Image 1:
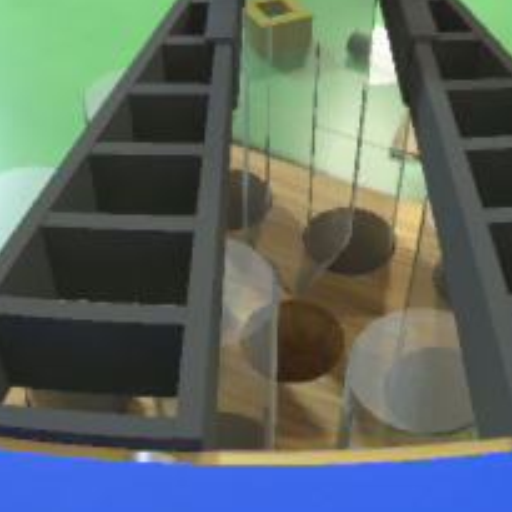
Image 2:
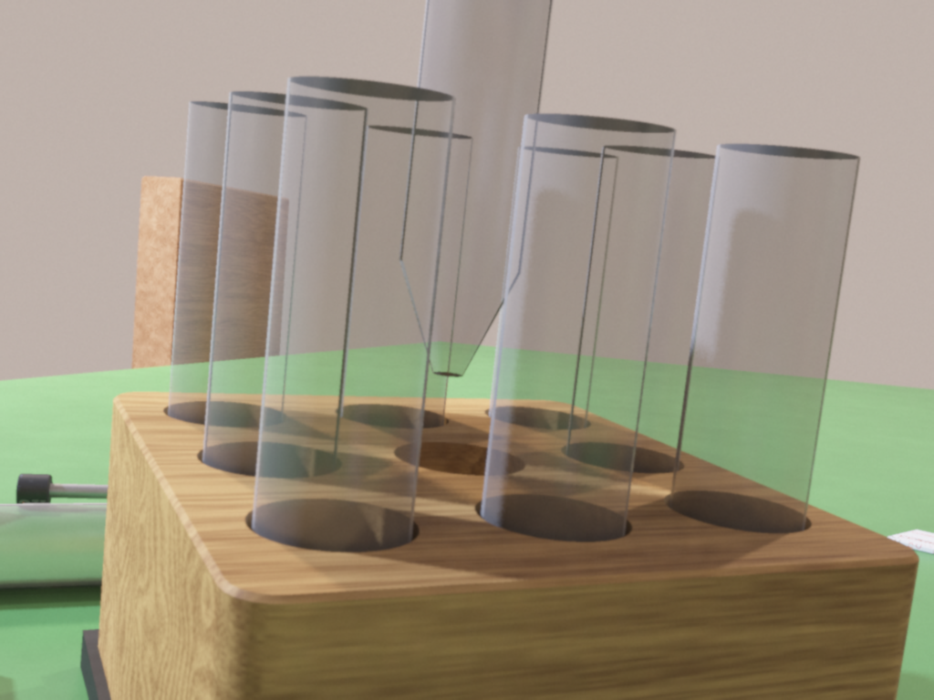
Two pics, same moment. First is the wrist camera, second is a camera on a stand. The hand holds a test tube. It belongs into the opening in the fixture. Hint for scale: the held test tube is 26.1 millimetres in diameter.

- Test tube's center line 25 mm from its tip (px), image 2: (460, 259)
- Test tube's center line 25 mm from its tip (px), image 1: (297, 221)
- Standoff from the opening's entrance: 17.2 mm
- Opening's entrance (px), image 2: (459, 457)
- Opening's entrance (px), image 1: (292, 340)
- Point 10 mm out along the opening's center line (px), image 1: (293, 319)
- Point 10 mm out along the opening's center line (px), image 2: (464, 412)
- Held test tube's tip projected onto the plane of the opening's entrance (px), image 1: (292, 323)
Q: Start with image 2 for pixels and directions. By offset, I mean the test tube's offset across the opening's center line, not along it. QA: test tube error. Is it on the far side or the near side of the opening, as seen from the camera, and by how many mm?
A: Far side, 3.7 mm
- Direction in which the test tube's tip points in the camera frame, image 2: [-0.11, 0.99, 0.12]
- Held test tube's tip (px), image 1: (293, 285)
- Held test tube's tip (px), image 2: (447, 374)
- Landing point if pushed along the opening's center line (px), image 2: (439, 451)
